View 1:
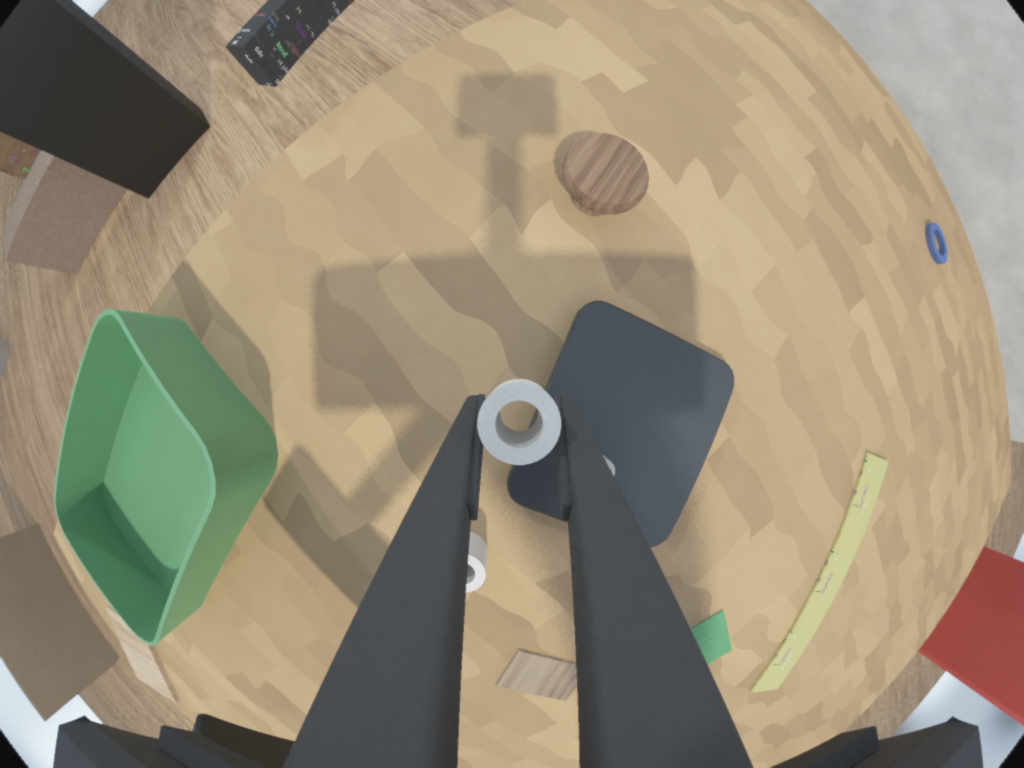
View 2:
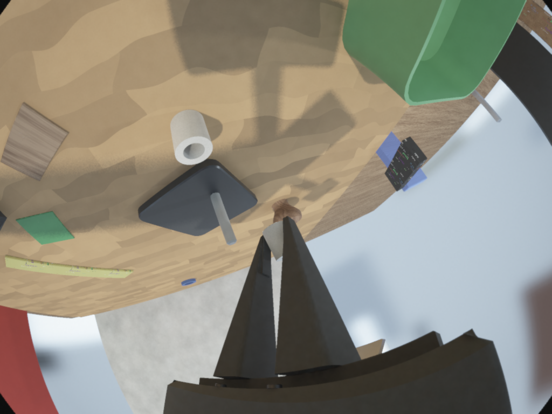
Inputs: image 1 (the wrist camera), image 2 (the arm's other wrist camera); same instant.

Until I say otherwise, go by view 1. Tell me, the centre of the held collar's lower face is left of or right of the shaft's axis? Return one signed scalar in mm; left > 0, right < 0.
24.6
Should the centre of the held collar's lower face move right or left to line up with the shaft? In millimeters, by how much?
Right, 24.6 mm
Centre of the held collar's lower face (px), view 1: (519, 412)
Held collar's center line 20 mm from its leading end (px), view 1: (519, 423)
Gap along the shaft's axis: 1.5 mm
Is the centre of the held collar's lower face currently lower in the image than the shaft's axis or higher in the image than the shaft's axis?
Higher
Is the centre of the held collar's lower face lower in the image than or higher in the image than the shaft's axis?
Higher
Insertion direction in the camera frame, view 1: [-0.03, -0.04, 1.00]
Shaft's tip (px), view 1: (603, 473)
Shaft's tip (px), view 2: (232, 243)
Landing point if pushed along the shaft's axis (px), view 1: (518, 411)
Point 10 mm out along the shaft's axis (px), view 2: (237, 256)
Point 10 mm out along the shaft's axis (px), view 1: (613, 483)
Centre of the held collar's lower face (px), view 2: (274, 227)
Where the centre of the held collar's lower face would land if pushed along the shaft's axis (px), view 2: (273, 225)
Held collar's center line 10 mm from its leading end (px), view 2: (280, 240)
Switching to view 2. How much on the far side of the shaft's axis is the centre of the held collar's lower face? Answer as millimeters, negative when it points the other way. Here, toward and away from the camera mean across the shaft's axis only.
-1.3
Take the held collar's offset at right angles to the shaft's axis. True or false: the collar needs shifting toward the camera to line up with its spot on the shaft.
False
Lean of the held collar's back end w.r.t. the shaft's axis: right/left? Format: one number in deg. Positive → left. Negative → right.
-1.9
